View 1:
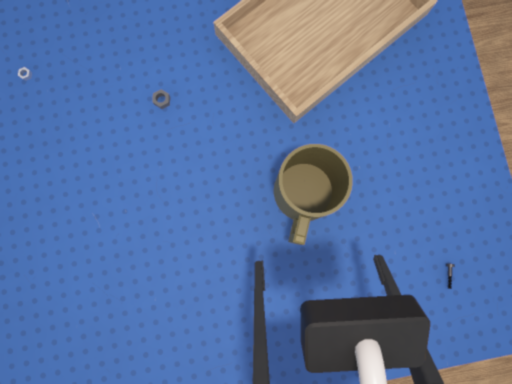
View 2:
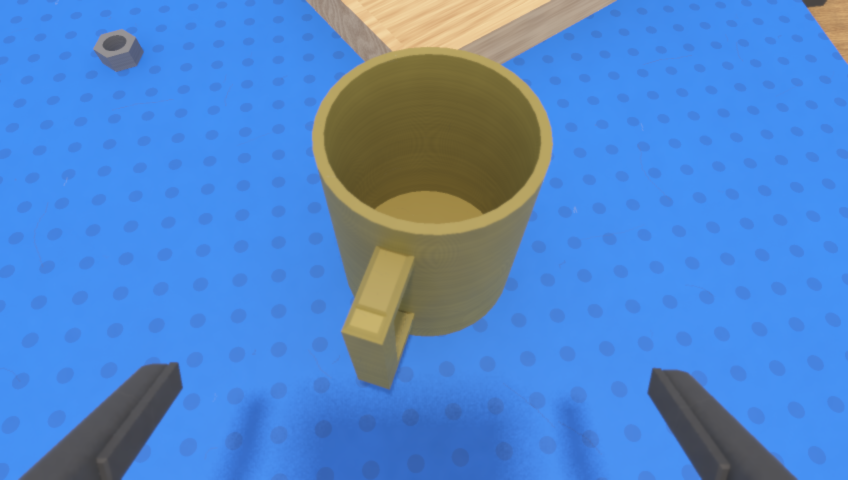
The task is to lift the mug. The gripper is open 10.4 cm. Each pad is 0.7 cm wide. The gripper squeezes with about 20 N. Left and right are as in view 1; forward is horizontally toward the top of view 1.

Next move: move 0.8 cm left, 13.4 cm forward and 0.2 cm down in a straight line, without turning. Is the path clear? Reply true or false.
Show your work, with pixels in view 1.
Path of the gripper's tip: (318, 259) to (307, 122)
Height above the table: 9.2 cm to 9.1 cm
Nothing is in the way.
Answer: true
